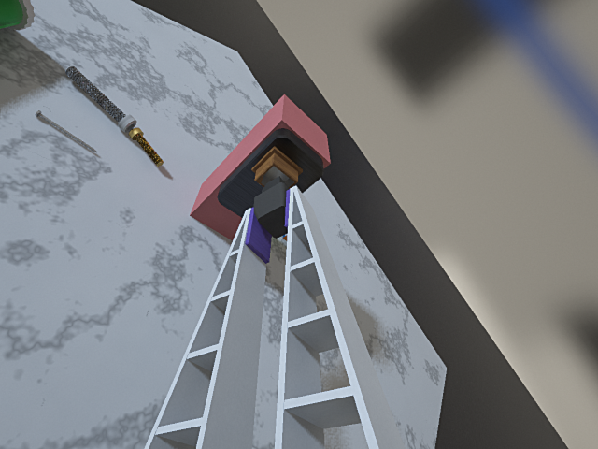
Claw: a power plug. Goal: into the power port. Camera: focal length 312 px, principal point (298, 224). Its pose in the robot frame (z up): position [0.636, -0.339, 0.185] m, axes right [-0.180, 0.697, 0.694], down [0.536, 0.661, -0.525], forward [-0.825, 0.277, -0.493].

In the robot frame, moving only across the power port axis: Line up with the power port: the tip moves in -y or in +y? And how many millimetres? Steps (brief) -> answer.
Move right ≈ -1.0 mm, along [-0.20, 0.77, 0.60]
Move away from the camera ≈ 0.0 mm, along [-0.15, 0.58, -0.80]
y: -1.0 × 0.77 + 0.0 × 0.58 = -0.8 mm
So: -y, 0.8 mm

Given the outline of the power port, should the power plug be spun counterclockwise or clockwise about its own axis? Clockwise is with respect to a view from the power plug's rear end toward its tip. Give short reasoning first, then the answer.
Across its tip, its midline runs from (267, 196) to (287, 185)
Matched to the power port, that would run from (269, 198) to (285, 183)
So it's rolled about 15° clockwise
So: Counterclockwise

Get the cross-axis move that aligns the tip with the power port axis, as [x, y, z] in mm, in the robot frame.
[0.2, -0.8, -0.6]

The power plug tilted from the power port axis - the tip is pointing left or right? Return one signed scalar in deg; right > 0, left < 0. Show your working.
Tip at (277, 191)
20 mm back along its center line: (278, 214)
If it were straight, that would be at (275, 214)
The difference has a component of 3.5 px right
At about 1.95 px/mm, that's 3.5 / 1.95 = 1.8 mm
Its rear end leans asin(1.8 / 20) = 5° that way, so its tip points left
So: -5

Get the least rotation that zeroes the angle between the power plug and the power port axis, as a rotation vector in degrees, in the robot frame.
[-1, 5, -3]

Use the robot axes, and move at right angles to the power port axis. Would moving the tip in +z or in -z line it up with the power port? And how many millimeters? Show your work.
Move right ≈ -1.0 mm, along [-0.20, 0.77, 0.60]
Move away from the camera ≈ 0.0 mm, along [-0.15, 0.58, -0.80]
z: -1.0 × 0.6 + 0.0 × -0.8 = -0.6 mm
So: -z, 0.6 mm

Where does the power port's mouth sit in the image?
(276, 181)

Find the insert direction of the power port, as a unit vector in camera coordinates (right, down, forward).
[0.00, -0.68, 0.73]

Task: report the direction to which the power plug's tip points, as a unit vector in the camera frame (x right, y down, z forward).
[-0.09, -0.66, 0.74]

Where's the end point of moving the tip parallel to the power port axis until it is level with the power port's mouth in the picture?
(277, 181)

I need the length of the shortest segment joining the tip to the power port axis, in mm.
1.0 mm

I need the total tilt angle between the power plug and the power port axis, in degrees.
6°
